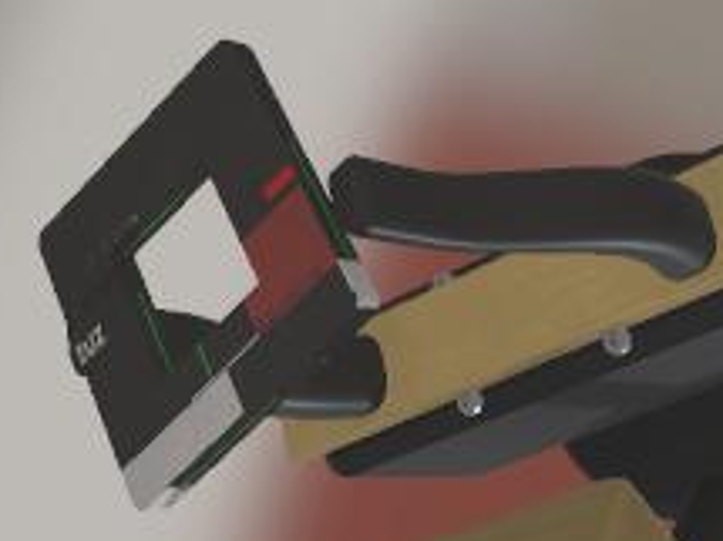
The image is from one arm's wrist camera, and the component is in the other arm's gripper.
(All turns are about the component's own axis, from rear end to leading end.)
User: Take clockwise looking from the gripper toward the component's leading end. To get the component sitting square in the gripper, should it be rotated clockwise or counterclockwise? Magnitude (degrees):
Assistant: 17.0° counterclockwise
